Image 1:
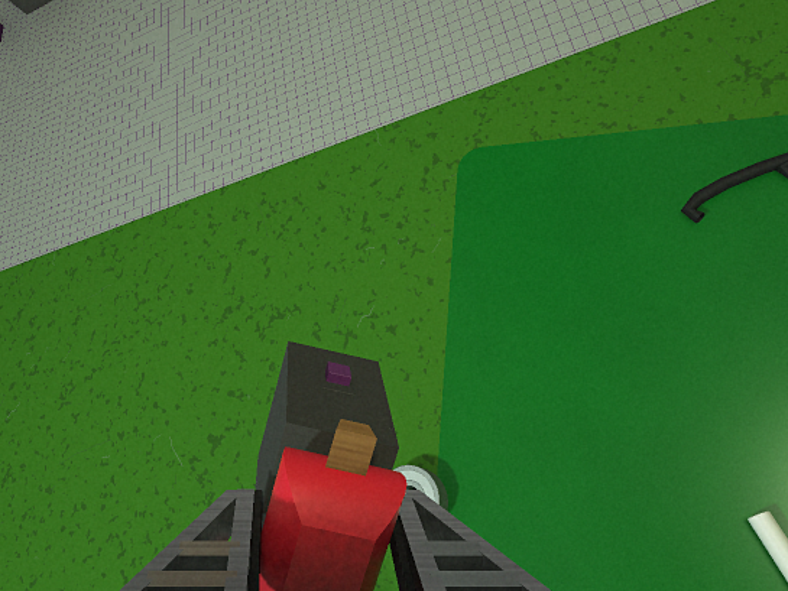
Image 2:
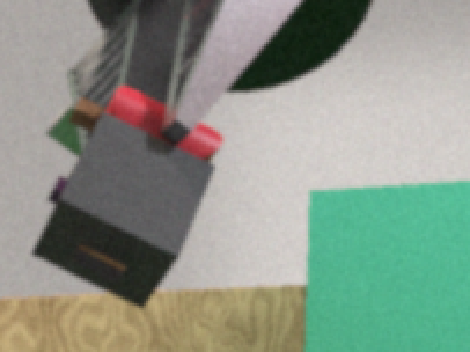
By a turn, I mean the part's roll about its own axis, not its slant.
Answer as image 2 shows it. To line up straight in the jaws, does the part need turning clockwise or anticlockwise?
clockwise

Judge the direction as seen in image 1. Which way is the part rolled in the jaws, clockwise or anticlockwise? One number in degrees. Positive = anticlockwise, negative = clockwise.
-13

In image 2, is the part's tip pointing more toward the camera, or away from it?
toward
